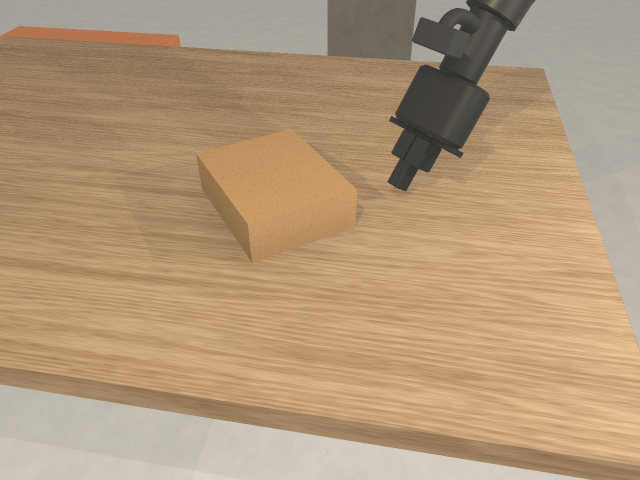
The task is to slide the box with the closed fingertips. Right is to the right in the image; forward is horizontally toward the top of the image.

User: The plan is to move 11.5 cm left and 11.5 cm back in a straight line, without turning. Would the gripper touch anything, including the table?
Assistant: Yes
